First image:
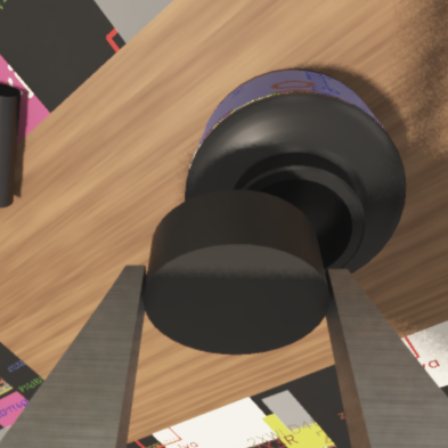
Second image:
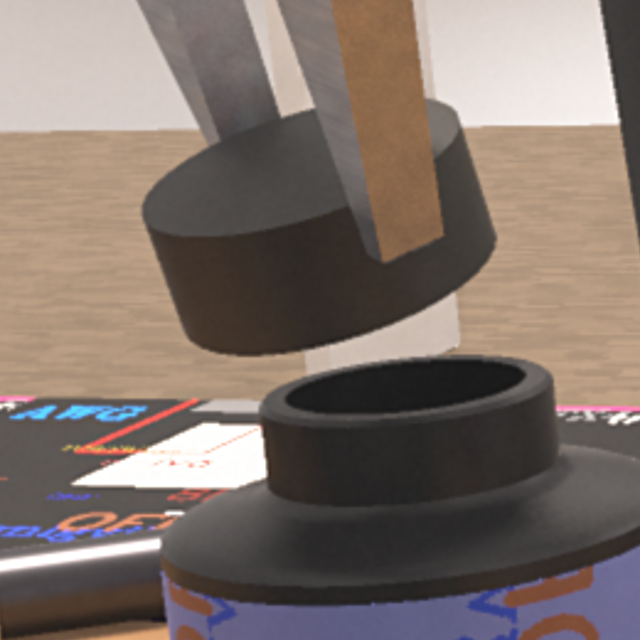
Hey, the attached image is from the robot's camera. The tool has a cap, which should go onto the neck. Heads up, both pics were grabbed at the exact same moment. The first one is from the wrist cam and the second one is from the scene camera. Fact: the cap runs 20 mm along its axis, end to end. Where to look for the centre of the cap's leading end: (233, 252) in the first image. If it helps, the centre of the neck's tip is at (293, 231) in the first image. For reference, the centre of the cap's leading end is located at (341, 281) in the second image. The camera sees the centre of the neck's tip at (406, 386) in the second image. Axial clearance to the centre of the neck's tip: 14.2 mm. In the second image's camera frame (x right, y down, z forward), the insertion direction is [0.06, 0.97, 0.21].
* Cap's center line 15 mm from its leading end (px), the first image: (234, 292)
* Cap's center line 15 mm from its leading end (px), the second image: (311, 195)
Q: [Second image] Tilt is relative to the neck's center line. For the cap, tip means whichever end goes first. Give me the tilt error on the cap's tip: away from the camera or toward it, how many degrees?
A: Away from the camera, 11°
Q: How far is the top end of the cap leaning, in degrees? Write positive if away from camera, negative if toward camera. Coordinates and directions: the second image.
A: -11°
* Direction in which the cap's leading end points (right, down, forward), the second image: [0.21, 0.88, 0.42]
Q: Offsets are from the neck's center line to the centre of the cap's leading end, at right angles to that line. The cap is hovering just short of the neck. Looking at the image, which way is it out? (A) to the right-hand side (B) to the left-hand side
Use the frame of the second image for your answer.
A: B
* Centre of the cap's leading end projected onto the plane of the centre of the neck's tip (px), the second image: (351, 369)
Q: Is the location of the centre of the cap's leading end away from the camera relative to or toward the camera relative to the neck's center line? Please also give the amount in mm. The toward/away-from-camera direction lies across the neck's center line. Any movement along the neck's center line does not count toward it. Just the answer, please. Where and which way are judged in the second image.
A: Away, 16.9 mm
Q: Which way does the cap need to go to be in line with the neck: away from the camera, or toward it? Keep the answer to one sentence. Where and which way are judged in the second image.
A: It needs to go toward the camera.
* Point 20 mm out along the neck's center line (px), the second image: (392, 258)
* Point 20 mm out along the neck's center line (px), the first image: (297, 265)
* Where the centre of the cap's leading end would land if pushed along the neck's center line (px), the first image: (235, 230)
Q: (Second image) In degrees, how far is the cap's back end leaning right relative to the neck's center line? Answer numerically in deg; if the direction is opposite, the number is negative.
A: -11
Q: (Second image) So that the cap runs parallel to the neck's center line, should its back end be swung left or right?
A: Right
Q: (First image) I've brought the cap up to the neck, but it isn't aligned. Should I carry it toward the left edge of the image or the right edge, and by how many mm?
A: The right edge, 18.7 mm
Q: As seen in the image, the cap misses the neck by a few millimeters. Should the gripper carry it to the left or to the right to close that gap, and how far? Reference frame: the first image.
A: To the right, 18.7 mm
